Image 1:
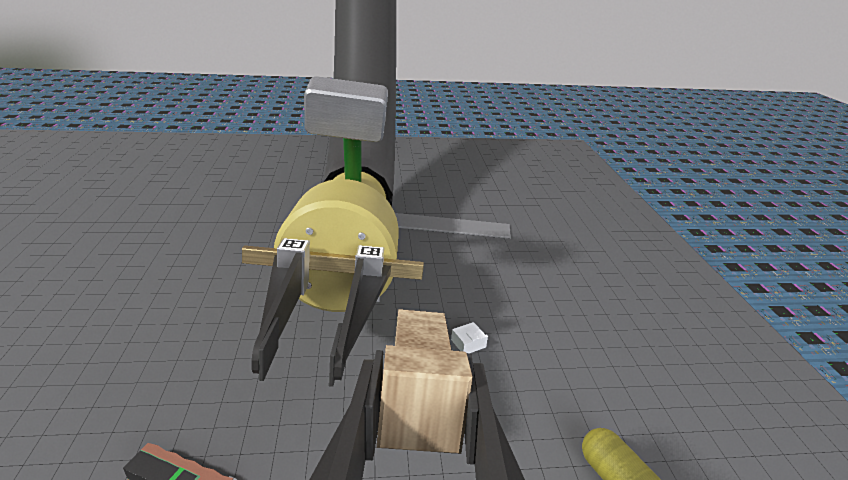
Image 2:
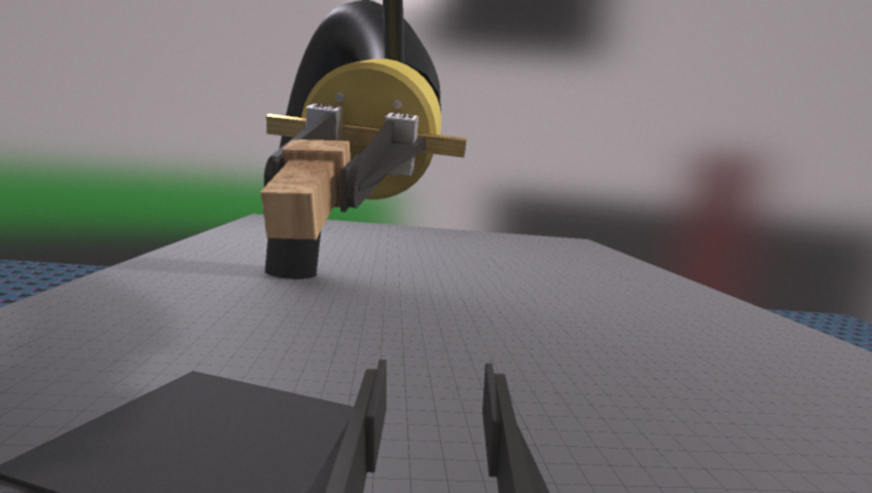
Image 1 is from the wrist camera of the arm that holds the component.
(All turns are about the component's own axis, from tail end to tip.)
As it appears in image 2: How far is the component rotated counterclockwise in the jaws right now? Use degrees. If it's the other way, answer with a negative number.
4.5
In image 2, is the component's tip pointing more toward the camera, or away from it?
toward
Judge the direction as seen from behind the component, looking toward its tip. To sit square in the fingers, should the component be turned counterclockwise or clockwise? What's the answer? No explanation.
counterclockwise
